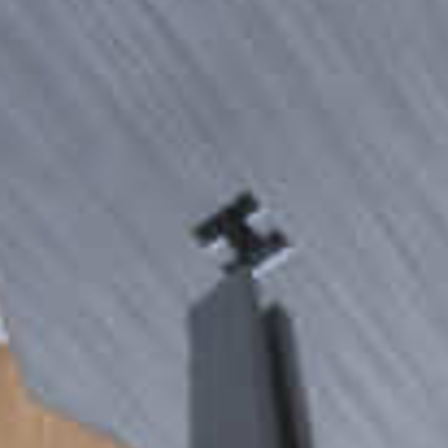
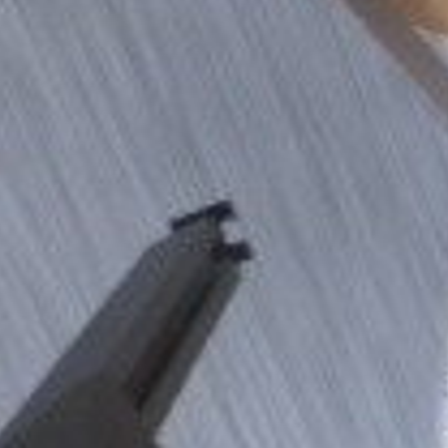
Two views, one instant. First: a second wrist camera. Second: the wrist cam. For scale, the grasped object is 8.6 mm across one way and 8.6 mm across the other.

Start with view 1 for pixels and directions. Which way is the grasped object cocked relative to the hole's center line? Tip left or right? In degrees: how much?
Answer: 0°
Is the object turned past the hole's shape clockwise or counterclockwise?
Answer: counterclockwise
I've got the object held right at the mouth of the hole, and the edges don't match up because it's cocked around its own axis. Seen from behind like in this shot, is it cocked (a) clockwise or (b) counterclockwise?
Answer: b
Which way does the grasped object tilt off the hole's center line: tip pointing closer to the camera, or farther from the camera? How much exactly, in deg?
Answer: 0°
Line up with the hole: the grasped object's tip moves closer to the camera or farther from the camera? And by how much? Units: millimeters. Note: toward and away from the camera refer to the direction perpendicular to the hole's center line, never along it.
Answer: 2.9 mm closer
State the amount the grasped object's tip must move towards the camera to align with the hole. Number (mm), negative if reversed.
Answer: 2.9
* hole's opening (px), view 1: (242, 239)
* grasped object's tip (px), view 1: (239, 312)
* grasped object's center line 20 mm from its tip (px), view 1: (245, 376)
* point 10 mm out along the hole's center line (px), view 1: (245, 263)
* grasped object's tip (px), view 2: (196, 260)
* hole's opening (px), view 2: (210, 240)
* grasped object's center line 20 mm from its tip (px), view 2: (163, 310)
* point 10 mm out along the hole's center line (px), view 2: (197, 260)
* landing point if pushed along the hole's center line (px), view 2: (222, 221)
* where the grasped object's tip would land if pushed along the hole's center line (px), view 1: (235, 261)
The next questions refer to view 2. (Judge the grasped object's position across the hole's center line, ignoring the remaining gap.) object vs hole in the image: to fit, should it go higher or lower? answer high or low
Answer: low
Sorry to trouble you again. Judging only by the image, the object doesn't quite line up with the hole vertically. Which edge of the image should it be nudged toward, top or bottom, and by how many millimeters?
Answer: Bottom, 2.7 mm
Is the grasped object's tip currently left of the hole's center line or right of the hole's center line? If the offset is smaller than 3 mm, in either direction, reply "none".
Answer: none
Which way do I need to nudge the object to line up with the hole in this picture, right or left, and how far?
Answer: Left, 1.7 mm
